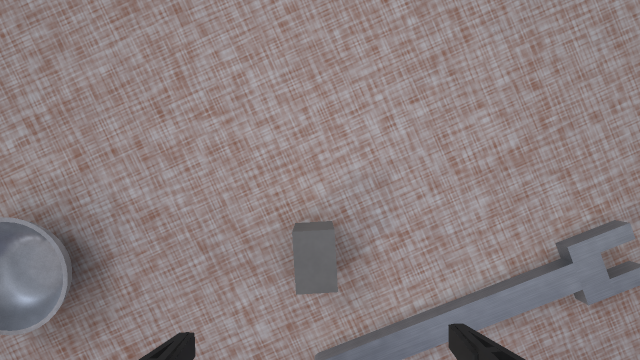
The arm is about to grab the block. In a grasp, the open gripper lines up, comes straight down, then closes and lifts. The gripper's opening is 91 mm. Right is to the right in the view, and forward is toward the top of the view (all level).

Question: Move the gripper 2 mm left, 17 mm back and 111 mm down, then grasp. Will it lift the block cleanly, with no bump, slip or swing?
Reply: Yes

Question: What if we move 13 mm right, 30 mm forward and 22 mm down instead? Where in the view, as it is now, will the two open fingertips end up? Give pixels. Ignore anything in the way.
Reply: [243, 245] and [458, 239]

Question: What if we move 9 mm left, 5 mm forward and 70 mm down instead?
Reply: [224, 269] and [384, 264]

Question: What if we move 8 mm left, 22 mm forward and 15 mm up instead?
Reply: [149, 300] and [441, 291]
